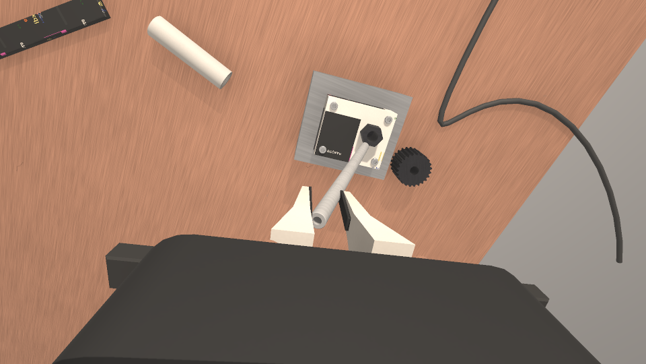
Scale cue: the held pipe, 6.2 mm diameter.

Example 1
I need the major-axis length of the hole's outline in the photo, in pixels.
12 px
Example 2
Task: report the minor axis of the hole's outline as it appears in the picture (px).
11 px
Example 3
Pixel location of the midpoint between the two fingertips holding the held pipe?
(325,193)
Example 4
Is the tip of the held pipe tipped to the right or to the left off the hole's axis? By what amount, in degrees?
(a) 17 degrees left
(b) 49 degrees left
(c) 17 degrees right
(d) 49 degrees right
c
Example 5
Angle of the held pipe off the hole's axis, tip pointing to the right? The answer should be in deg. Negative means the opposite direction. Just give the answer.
17
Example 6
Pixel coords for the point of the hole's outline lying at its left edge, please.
(366,136)
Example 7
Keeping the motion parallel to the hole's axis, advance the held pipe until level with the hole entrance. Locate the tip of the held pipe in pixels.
(364,145)
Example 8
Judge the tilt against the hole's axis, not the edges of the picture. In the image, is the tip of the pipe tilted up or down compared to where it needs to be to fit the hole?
down
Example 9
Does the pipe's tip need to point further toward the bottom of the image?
No
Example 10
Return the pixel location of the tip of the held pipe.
(364,146)
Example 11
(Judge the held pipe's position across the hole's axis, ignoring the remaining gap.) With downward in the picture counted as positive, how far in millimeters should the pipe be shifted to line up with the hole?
-6.8 mm
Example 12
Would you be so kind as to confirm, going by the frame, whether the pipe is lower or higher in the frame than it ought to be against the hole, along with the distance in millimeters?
Lower, 6.8 mm
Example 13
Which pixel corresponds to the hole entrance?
(372,136)
